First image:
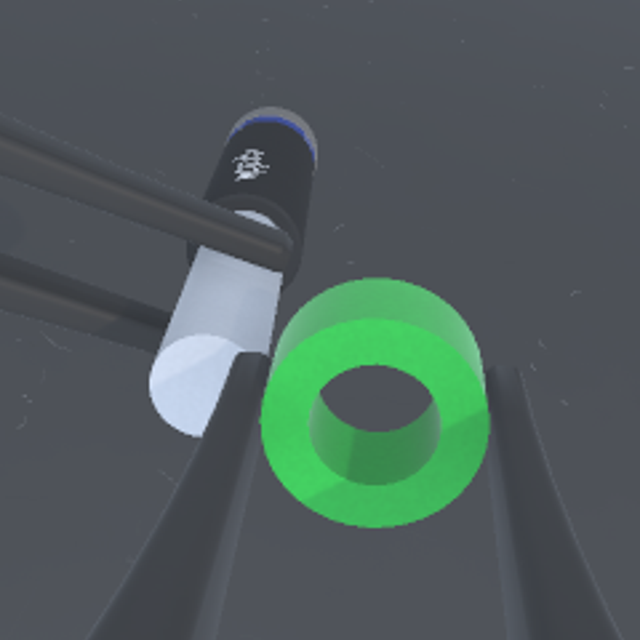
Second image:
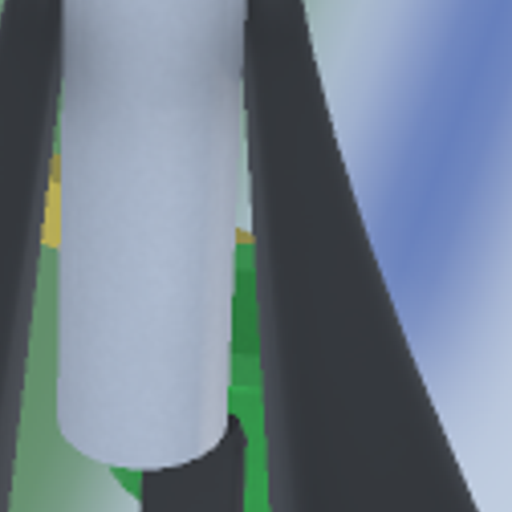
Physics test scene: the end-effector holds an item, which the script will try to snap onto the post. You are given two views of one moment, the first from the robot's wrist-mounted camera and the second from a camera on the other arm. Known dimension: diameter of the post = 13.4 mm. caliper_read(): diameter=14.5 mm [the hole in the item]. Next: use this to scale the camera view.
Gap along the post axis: 2 mm
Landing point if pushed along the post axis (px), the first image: [377, 370]
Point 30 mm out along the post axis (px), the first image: [170, 507]
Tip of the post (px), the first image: [205, 386]

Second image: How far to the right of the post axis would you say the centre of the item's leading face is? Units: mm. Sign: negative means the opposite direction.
9

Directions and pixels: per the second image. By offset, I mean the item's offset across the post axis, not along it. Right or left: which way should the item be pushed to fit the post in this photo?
It should be pushed to the left.
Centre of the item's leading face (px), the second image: [250, 310]
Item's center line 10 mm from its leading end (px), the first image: [375, 411]
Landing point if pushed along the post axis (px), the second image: [251, 292]
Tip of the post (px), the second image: [142, 416]
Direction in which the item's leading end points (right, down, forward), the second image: [0.04, -0.96, -0.27]

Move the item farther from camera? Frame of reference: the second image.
No
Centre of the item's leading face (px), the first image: [377, 376]
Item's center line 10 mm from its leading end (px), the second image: [244, 410]

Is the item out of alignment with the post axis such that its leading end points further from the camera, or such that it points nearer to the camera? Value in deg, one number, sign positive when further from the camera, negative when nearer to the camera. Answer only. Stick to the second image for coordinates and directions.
1.8
